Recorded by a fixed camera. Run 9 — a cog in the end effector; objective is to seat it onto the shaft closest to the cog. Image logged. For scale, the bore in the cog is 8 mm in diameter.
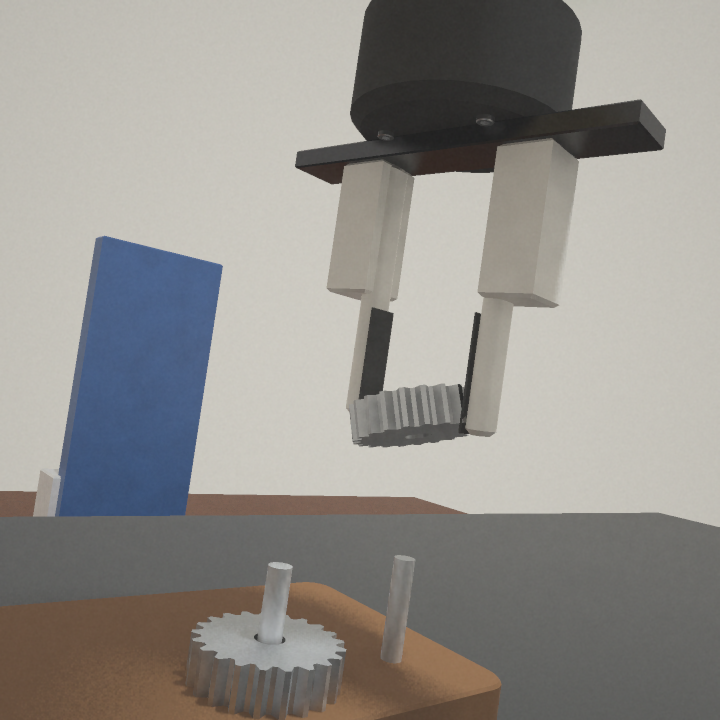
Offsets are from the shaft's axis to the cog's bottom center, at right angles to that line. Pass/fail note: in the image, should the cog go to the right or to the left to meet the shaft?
To the right

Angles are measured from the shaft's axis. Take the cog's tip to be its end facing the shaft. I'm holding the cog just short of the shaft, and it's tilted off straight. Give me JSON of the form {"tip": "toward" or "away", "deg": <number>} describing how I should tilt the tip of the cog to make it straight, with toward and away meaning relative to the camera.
{"tip": "away", "deg": 12}

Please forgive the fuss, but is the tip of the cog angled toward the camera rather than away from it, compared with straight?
Yes

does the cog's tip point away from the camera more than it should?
no

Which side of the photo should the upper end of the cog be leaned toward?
The right.

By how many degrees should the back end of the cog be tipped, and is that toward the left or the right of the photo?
15°, toward the right.

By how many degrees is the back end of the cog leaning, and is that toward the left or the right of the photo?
15°, toward the left.
